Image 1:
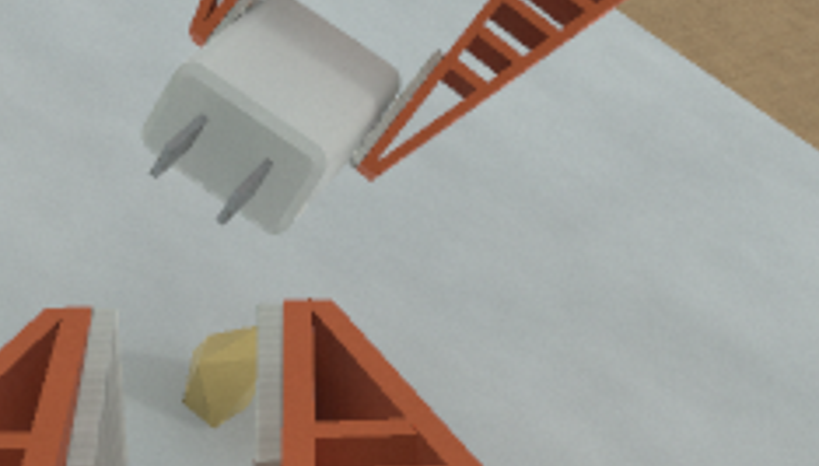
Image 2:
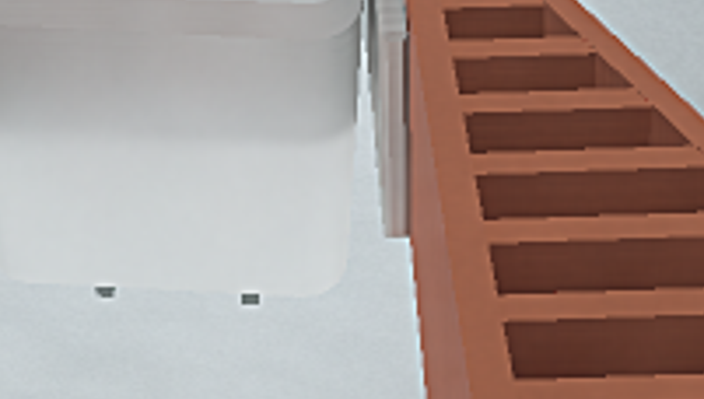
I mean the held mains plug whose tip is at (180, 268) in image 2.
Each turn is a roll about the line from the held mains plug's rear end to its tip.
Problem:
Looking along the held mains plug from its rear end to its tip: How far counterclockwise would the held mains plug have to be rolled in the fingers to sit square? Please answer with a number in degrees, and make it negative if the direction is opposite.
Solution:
5

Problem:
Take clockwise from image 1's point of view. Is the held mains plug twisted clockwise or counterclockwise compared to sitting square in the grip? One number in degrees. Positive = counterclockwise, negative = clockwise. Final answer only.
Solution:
5

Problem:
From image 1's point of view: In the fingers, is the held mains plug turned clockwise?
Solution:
no

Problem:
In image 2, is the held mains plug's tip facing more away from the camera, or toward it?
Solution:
away

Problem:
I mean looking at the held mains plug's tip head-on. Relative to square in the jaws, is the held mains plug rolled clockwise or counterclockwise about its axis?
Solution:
counterclockwise
